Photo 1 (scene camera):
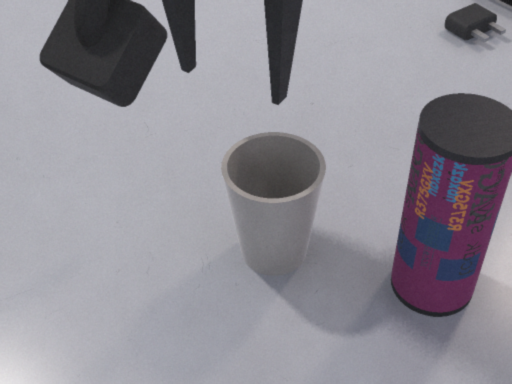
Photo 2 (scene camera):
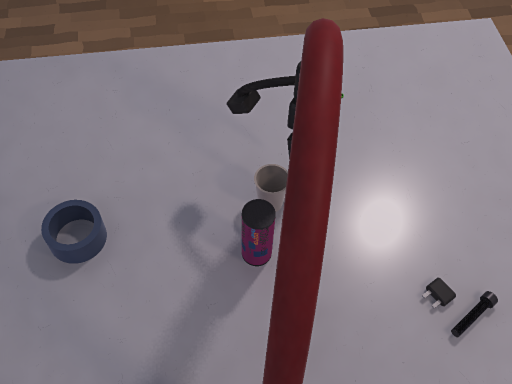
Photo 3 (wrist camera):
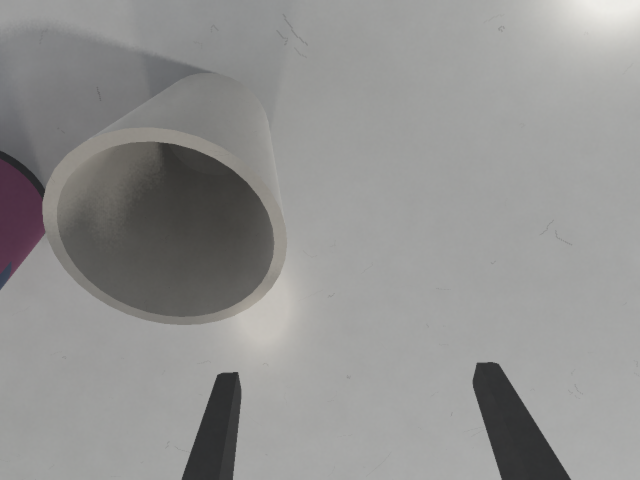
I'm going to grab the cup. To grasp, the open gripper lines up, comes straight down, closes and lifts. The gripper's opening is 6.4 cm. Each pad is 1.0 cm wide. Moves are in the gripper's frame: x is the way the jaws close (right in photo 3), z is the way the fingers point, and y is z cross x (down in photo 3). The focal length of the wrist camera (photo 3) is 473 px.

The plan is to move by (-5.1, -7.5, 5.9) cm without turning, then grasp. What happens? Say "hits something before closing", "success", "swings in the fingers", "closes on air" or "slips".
closes on air

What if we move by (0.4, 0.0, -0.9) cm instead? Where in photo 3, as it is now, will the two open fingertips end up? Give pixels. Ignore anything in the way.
(252, 409) and (500, 399)

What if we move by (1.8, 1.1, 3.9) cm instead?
(305, 309) and (487, 302)

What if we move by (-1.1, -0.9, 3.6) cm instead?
(214, 273) and (412, 266)

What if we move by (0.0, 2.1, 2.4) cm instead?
(254, 362) and (442, 354)
